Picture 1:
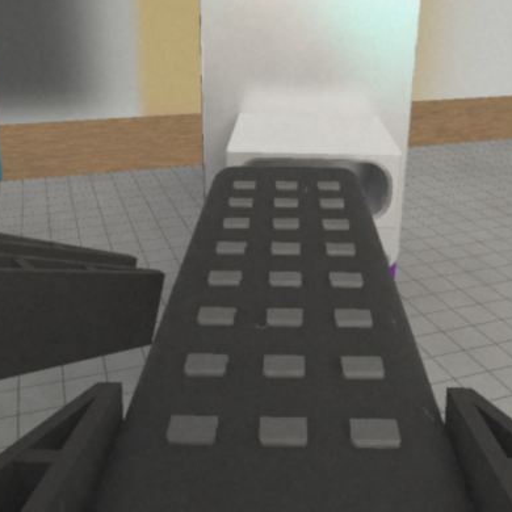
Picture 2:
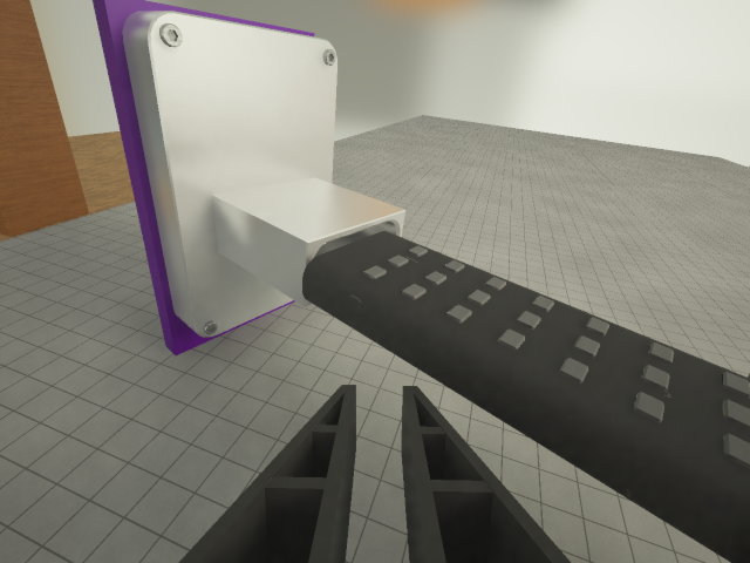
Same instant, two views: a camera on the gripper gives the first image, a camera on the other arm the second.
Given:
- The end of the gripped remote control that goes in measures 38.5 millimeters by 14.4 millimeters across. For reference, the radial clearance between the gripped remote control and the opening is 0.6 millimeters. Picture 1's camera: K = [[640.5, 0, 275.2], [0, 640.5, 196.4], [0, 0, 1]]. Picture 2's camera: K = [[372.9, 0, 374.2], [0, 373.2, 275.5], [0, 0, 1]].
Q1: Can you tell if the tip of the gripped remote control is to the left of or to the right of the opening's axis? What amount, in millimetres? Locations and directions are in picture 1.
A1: 6.8 mm left

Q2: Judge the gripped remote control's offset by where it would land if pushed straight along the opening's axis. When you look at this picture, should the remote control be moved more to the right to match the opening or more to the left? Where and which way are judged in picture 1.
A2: right

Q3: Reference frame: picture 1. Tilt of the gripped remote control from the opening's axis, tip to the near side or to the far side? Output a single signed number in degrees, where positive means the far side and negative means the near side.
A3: 0.0

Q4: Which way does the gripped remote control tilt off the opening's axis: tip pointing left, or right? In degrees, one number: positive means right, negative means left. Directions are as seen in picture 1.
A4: 0.0

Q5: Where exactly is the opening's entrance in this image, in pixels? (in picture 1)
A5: (312, 190)

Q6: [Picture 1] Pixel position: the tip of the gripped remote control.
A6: (286, 192)

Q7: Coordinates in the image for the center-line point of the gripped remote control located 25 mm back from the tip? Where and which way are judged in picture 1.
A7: (285, 228)

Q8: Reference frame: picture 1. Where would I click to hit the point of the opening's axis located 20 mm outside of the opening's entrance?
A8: (315, 217)

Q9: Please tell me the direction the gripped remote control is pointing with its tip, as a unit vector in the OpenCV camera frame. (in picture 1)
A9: [0.02, -0.33, 0.94]

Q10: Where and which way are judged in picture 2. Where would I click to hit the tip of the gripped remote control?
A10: (349, 263)

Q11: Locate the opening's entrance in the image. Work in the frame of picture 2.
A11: (360, 254)

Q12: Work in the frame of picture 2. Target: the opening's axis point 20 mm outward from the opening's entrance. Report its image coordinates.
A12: (411, 278)

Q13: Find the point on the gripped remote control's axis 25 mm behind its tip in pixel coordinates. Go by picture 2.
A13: (417, 296)

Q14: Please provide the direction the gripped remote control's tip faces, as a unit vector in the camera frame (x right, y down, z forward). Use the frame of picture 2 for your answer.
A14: [-0.76, -0.38, 0.53]

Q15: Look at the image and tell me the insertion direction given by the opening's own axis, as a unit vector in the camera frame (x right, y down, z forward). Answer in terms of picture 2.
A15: [-0.76, -0.38, 0.53]

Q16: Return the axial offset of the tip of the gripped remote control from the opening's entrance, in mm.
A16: 1.8

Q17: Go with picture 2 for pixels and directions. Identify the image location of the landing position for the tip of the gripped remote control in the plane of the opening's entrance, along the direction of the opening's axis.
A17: (345, 260)

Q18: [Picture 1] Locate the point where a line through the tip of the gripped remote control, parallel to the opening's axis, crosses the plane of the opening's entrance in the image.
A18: (286, 190)

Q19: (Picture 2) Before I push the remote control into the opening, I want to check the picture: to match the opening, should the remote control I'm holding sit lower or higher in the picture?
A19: higher

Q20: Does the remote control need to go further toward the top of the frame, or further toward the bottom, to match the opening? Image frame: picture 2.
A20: Further toward the top
